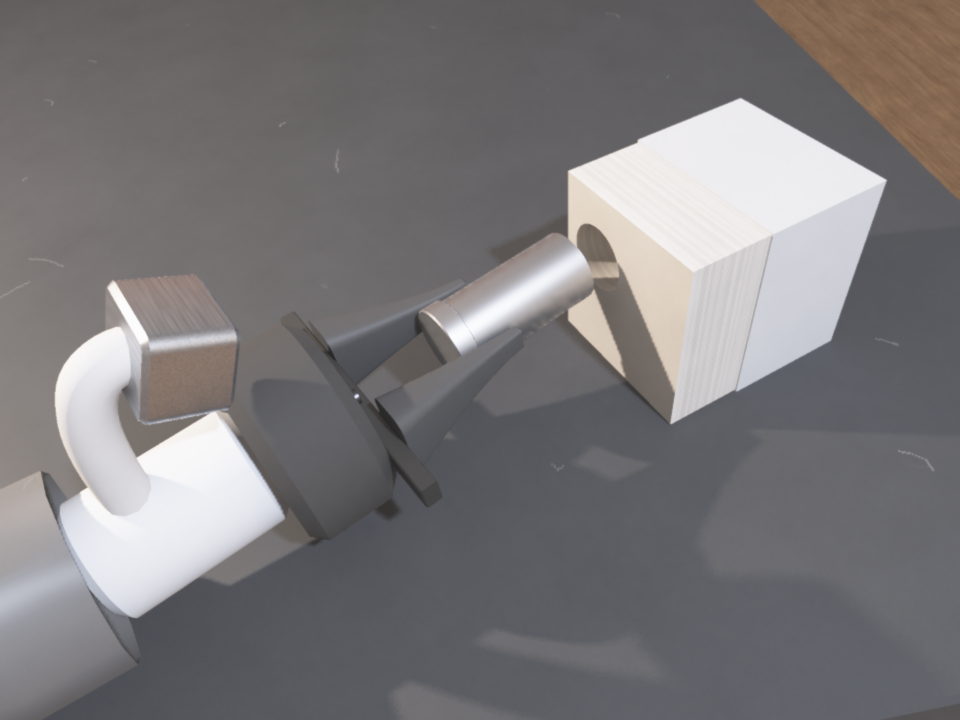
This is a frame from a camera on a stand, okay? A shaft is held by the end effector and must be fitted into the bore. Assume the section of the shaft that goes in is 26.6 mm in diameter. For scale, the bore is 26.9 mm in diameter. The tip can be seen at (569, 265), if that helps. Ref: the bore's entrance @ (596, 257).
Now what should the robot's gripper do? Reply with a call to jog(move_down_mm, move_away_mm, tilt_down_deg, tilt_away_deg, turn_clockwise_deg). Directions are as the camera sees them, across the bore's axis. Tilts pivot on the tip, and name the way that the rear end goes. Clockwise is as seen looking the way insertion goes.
jog(1.6, 1.7, -8, 1, 0)
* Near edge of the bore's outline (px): (613, 250)
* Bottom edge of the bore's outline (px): (611, 290)
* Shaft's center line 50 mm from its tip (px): (458, 336)
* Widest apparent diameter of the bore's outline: 72 px
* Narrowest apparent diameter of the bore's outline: 34 px
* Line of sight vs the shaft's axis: 64.1 deg
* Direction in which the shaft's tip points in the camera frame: [0.80, -0.53, 0.29]
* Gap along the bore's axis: 12.3 mm
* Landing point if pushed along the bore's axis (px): (597, 252)
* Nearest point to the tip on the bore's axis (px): (569, 270)
